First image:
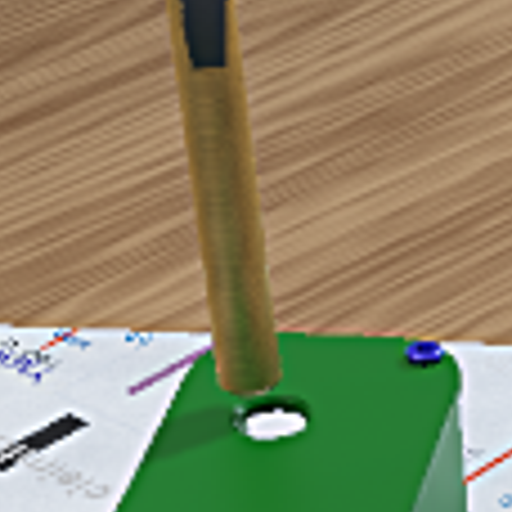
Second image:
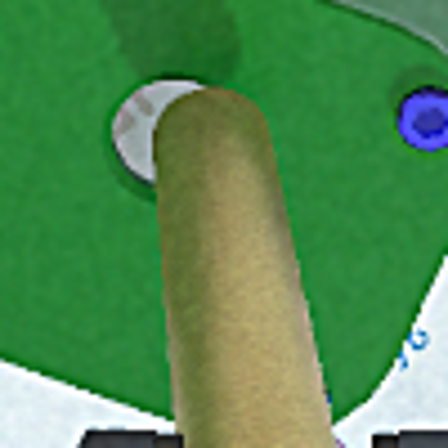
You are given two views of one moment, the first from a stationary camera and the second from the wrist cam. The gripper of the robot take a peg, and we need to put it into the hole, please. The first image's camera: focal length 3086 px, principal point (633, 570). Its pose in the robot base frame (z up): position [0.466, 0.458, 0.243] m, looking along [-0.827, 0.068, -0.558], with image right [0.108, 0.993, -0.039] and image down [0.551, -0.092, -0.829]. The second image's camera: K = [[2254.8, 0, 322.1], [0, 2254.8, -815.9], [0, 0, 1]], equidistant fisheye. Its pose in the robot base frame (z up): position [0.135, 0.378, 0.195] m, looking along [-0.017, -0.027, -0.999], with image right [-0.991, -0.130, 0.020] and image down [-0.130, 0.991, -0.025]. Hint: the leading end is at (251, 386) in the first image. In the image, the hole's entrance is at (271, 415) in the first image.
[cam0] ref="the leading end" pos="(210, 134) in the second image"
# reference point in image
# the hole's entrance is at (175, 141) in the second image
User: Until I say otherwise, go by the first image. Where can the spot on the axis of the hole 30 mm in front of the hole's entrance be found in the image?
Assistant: (244, 198)
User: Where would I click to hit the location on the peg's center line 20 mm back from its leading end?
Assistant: (231, 237)
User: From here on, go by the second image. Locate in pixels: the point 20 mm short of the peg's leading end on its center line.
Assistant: (228, 260)
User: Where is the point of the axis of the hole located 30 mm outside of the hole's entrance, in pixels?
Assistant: (153, 339)
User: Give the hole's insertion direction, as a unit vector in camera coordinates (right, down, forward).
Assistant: [-0.02, 0.02, 1.00]
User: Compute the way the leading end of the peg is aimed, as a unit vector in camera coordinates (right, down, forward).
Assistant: [-0.10, 0.02, 0.99]
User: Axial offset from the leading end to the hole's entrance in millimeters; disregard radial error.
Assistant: 3.1 mm
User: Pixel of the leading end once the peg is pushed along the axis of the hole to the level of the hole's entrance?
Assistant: (211, 117)
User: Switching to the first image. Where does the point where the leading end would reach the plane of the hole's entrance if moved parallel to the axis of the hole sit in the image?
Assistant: (253, 408)
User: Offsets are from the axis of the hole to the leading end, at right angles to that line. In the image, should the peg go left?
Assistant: No
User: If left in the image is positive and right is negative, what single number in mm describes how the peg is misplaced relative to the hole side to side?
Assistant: +2.0 mm
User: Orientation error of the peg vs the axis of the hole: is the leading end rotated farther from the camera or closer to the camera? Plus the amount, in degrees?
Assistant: 5° closer
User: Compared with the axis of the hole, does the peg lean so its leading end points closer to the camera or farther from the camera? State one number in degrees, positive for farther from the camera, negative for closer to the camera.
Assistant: -5
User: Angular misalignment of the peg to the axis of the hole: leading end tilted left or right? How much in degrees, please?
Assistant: 0°
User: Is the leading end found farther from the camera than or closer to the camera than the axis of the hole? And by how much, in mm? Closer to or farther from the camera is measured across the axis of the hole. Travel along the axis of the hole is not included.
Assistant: 2.4 mm farther
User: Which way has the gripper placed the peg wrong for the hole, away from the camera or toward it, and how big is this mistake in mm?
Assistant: Away from the camera, 2.4 mm.
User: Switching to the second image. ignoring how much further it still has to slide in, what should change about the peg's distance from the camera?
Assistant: make it farther
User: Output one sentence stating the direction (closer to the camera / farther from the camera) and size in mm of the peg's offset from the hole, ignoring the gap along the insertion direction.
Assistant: The peg is 2.1 mm closer to the camera.
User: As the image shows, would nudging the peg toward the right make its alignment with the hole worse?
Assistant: Yes
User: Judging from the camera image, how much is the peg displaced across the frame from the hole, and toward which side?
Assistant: 2.3 mm toward the right
